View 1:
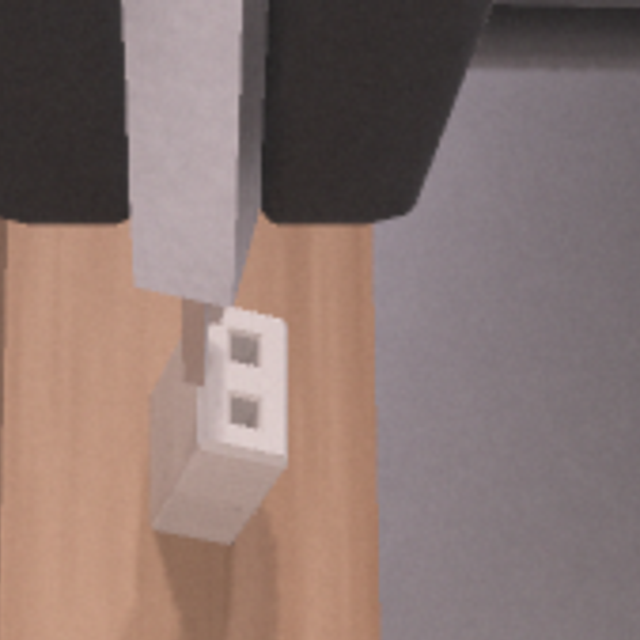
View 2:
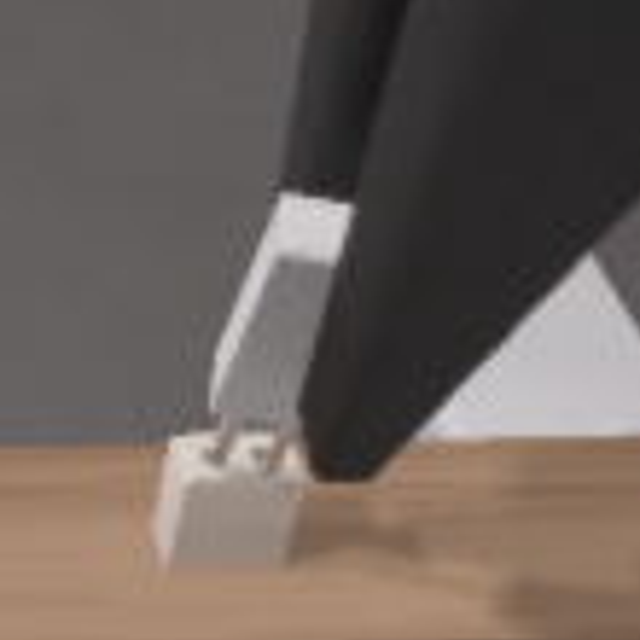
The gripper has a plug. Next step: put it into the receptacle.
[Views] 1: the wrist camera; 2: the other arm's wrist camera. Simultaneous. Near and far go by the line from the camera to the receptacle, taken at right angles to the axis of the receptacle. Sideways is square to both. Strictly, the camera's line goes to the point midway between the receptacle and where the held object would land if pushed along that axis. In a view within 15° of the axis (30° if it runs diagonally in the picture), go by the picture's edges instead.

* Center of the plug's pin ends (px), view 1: (204,344)
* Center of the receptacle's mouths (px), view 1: (246,379)
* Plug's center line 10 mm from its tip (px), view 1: (205,191)
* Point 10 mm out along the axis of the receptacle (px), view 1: (327,245)
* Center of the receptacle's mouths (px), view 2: (239,452)
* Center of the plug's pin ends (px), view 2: (242,465)
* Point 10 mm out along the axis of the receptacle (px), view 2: (268,329)
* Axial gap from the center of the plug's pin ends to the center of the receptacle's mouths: 1.0 mm
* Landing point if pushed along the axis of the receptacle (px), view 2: (239,477)
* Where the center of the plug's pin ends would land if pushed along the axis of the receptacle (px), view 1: (197,357)
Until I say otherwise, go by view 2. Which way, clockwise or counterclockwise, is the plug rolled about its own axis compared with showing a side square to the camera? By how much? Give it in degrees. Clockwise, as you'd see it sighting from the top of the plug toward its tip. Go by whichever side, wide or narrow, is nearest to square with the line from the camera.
Unclear from this view: somewhere between 13 degrees clockwise and 20 degrees counterclockwise. A closer look or another angle would help.
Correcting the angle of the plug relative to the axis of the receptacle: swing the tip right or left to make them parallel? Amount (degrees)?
7 degrees right
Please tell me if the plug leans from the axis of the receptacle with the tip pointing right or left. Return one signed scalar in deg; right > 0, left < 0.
-7
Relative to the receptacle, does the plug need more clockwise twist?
No.
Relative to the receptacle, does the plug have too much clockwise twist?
Yes.
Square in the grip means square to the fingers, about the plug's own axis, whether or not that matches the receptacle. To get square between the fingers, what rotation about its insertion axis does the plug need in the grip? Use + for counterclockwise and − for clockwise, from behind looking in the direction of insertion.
14°
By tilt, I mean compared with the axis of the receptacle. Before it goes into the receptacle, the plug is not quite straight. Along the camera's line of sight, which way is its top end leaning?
Toward the camera
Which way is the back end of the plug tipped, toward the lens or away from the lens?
Toward the lens
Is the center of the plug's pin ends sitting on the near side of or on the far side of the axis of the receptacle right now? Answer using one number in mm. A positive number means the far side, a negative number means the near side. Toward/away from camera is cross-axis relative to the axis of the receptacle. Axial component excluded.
-2.6
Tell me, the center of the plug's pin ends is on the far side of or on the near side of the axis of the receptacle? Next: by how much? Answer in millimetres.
2.6 mm to the near side
